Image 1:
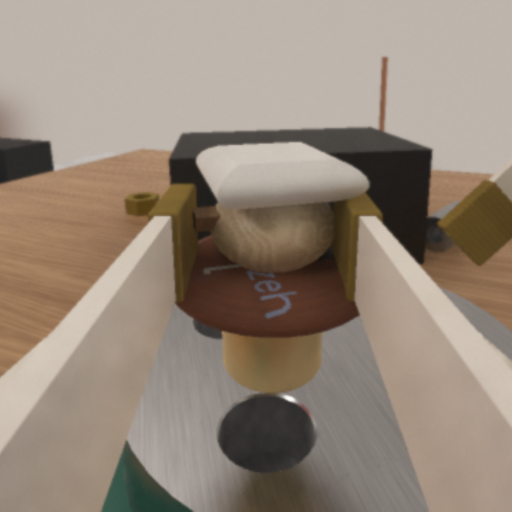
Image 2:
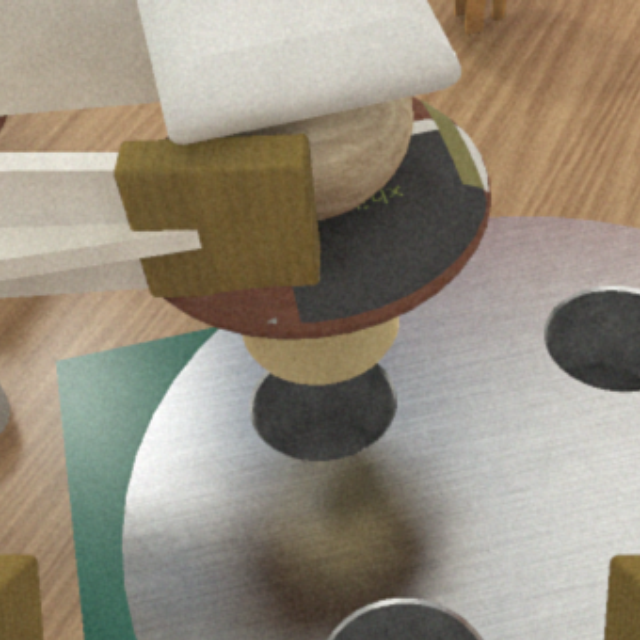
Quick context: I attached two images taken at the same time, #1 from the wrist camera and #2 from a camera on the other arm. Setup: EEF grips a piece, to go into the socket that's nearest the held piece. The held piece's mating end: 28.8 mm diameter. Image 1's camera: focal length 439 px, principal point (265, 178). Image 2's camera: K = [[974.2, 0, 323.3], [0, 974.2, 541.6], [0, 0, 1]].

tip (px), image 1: (272, 359)
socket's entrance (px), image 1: (266, 428)
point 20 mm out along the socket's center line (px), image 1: (265, 371)
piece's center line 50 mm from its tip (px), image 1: (272, 196)
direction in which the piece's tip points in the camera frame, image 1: [0.00, 0.97, 0.25]
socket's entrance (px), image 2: (322, 402)
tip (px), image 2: (320, 327)
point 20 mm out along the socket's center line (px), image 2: (315, 331)
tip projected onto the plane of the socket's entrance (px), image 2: (329, 409)
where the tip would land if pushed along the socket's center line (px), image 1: (273, 424)

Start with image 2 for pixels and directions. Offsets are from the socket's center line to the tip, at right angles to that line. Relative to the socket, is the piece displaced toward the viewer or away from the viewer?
Toward the viewer

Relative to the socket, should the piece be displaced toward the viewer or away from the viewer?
Away from the viewer

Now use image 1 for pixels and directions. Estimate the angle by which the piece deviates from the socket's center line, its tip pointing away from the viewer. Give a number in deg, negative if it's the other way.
0
